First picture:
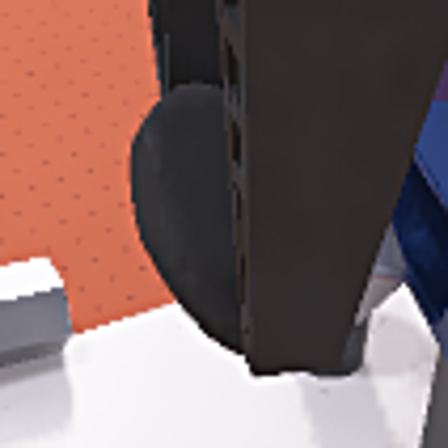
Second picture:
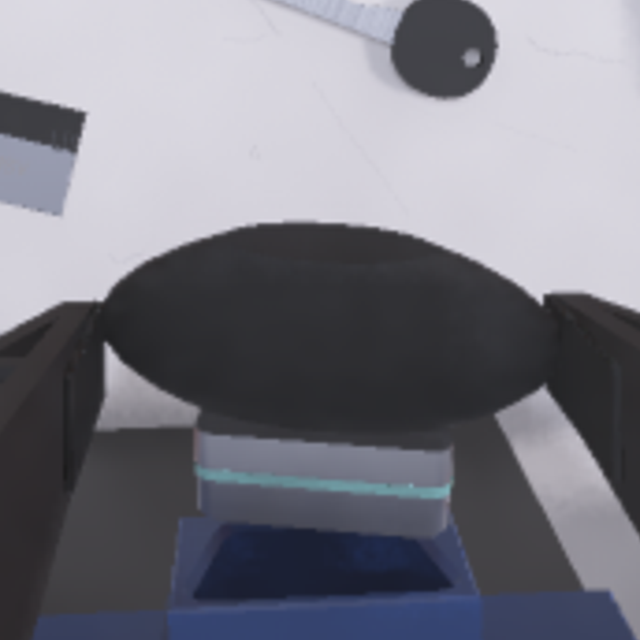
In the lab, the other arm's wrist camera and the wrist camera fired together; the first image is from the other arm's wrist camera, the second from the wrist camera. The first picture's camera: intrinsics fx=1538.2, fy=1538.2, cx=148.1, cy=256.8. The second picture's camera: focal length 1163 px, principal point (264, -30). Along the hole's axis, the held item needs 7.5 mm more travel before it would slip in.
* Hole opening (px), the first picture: (417, 232)
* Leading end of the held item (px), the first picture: (360, 243)
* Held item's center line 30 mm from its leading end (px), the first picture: (160, 195)
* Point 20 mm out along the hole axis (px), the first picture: (275, 245)
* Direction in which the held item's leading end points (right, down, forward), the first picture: [0.91, 0.20, 0.36]
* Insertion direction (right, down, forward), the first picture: [0.98, -0.09, 0.18]
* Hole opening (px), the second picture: (319, 553)
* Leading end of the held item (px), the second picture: (324, 480)
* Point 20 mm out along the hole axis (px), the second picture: (312, 379)
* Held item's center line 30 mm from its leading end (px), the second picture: (328, 261)
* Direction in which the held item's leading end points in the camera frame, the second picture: [0.01, 0.93, 0.36]
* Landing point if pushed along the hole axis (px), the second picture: (326, 544)
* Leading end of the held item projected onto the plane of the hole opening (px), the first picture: (412, 238)
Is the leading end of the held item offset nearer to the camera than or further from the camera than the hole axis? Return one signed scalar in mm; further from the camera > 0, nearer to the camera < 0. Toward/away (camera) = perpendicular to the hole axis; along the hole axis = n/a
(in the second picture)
+1.8
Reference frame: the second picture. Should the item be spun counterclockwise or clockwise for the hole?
Counterclockwise
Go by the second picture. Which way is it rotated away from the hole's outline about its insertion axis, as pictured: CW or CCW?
CW
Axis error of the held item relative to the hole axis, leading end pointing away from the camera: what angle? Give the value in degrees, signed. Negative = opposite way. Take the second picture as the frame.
+20
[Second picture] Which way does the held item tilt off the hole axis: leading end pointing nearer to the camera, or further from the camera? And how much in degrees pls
Further, 20 deg
